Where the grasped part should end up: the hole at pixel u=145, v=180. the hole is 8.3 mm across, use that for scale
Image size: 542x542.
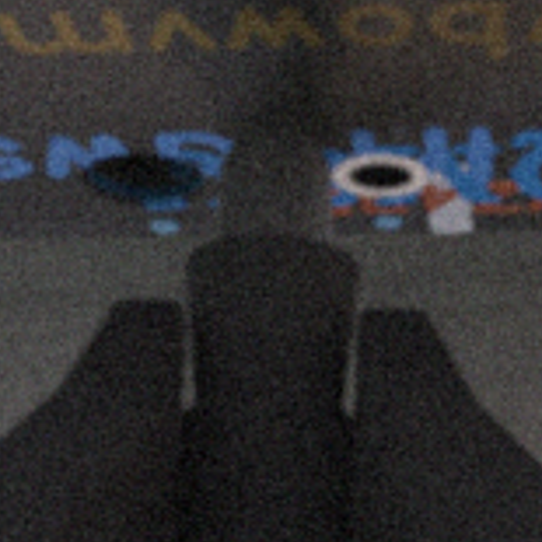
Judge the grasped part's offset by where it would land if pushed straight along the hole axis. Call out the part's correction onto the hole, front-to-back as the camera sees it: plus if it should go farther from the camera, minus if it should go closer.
+6.7 mm

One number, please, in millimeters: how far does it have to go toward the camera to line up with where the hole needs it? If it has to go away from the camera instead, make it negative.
-6.7 mm

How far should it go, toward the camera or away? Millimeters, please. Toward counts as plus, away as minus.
-6.7 mm

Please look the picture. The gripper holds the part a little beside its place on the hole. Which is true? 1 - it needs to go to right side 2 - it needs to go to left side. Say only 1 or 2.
2

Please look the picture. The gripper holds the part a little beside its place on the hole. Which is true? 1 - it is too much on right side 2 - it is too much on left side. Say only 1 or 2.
1

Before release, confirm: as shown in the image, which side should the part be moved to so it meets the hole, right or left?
Left
